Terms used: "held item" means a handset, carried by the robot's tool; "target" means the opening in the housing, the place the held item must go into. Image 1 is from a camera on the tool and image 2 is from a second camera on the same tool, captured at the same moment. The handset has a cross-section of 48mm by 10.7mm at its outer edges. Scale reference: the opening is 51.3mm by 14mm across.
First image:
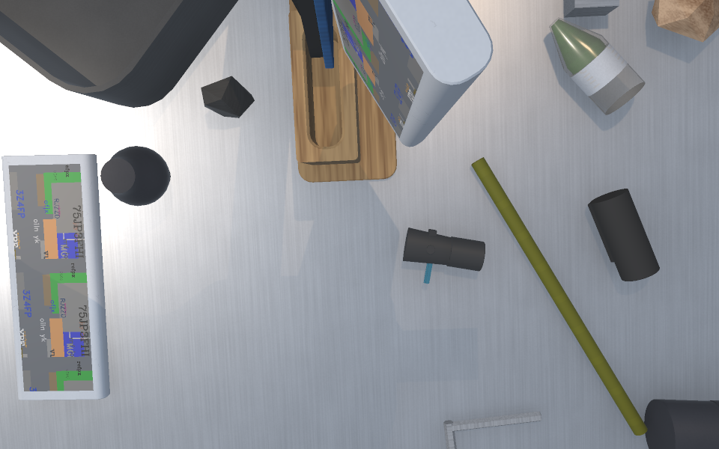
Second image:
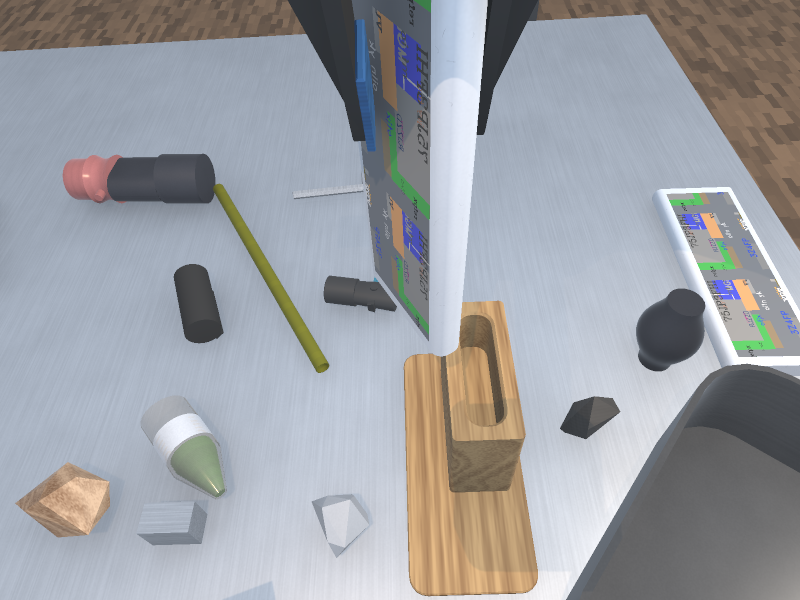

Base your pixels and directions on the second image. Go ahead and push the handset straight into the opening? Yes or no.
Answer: No. Turn the handset 30° clockwise, as seen from its rear end. Shift the handset 25.9 mm right and 4.6 mm to the near side. Then push it straight in.
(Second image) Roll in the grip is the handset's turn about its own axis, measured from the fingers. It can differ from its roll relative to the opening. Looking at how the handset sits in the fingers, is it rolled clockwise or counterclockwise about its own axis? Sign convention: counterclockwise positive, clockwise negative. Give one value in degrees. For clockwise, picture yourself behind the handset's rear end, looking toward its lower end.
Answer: 30
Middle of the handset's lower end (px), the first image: (384, 89)
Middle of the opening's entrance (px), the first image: (323, 86)
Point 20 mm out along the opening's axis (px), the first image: (319, 78)
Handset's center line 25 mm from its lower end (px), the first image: (385, 76)
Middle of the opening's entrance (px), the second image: (480, 364)
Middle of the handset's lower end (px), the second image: (413, 306)
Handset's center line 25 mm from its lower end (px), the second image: (412, 260)
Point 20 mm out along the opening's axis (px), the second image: (483, 335)
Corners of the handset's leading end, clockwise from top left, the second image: (369, 270), (393, 258), (463, 346), (437, 361)
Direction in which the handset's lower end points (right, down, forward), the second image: [0.04, 0.61, 0.79]
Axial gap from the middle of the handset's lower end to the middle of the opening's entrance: 30.4 mm
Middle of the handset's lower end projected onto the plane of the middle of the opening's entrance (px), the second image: (416, 352)
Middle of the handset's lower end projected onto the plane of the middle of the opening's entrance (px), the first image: (383, 100)
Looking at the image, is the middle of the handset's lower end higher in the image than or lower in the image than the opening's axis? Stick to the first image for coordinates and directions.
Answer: Lower
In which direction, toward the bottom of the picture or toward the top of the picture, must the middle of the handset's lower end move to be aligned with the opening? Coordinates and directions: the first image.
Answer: Up
